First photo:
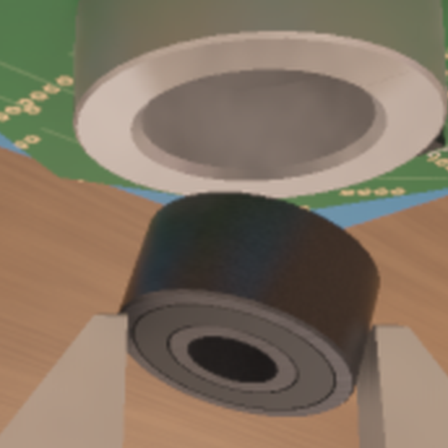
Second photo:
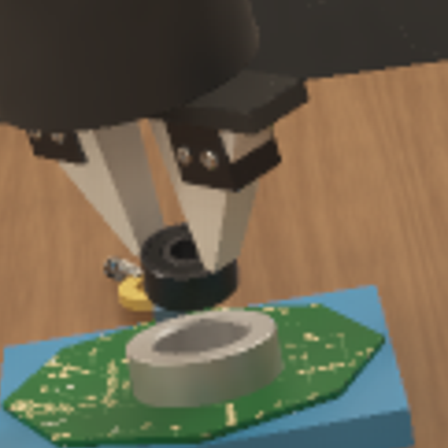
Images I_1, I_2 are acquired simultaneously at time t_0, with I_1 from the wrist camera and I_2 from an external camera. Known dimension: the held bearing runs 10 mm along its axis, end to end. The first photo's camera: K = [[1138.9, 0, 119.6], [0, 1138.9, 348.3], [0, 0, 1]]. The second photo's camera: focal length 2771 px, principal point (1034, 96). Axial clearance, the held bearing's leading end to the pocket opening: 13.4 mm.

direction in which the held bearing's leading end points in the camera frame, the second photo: [-0.08, 0.82, 0.56]
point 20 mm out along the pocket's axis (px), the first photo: (261, 333)
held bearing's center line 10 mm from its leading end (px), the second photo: (187, 250)
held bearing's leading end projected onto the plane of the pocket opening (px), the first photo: (258, 130)
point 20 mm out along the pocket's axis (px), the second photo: (187, 257)
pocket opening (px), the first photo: (257, 131)
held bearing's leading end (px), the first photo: (260, 264)
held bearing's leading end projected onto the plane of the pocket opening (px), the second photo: (200, 335)
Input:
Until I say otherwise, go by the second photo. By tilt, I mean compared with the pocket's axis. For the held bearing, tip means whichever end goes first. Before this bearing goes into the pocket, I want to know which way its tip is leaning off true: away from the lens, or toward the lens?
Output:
Away from the lens
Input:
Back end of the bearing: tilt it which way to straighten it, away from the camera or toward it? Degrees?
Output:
Away from the camera, 19.8°
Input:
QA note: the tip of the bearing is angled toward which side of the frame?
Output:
Left
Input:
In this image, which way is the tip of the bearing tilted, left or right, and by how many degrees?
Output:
Left, 2.4 degrees
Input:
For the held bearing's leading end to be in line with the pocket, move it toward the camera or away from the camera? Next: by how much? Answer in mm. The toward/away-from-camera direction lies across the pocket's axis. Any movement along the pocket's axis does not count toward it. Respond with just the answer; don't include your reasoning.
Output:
0.0 mm
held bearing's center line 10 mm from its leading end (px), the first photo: (232, 357)
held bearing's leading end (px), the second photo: (191, 283)
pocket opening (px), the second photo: (201, 335)
